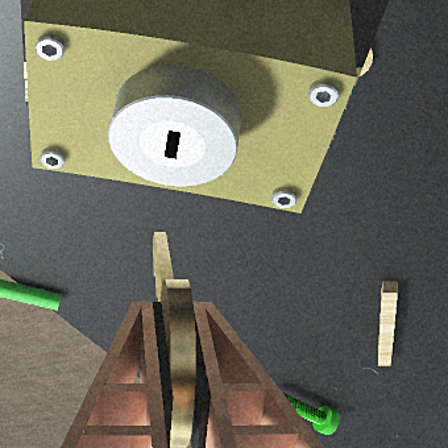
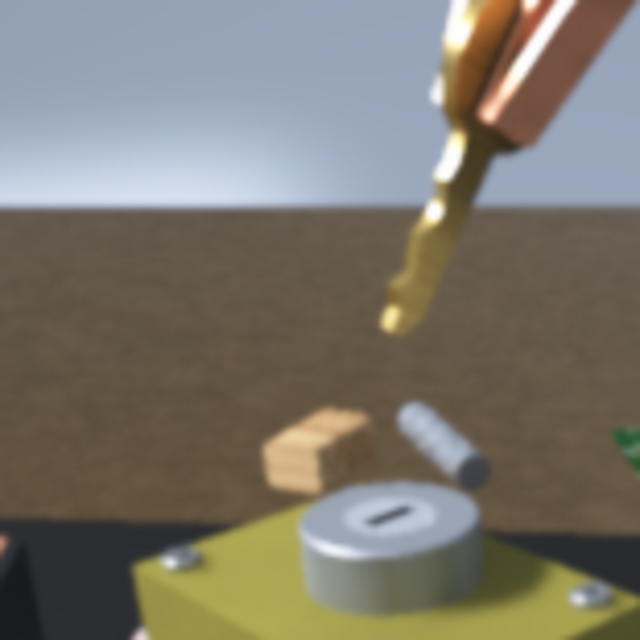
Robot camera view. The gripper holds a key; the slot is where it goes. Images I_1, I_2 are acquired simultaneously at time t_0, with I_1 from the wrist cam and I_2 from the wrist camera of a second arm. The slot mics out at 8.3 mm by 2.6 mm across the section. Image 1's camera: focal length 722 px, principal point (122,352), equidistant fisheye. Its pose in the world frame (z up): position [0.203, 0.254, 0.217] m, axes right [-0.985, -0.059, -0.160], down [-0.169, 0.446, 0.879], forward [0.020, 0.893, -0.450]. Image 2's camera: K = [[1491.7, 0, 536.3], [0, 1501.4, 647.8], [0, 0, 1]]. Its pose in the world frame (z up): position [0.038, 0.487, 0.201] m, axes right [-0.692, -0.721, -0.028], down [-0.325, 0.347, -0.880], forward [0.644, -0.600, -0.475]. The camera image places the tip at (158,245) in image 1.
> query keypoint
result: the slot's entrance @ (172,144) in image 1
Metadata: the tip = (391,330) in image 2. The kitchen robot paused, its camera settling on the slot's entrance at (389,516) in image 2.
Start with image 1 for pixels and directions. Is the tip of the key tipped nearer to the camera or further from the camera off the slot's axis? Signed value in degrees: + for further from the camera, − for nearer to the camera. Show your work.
If it were straight, the key would be seen about 54° from end-on
It's seen about 24° from end-on
Its back end leans 54 - 24 = 30° nearer to the camera, so its tip points further from the camera
Final answer: 30
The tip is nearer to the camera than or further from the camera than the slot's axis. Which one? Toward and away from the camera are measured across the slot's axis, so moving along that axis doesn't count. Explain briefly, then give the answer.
Image 1: tip at (158,245), slot at (172,144)
Image 2: tip at (391,330), slot at (389,516)
Let g be the gap along the axis, d the offset away from image 1's camera, and s the offset to the right in image 1
s ≈ 0.5 mm
In image 1 it looks 18.3 mm out along the axis: 0.72 g + 0.69 d = 18.3
In image 2 it looks 25.8 mm out along the axis: 0.92 g - 0.24 d - 0.31 s = 25.8
Solving: g = 27.6 mm, d = -2.3 mm
Final answer: Nearer
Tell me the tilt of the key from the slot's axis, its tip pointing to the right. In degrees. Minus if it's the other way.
-7
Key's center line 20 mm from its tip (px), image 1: (165,297)
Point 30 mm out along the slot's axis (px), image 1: (152,262)
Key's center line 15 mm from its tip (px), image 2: (435,231)
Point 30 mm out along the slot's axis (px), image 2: (373,317)
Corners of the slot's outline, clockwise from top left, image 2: (362,522), (405,505), (416,510), (373,527)
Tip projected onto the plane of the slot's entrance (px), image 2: (404,512)
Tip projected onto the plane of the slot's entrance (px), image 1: (176,137)
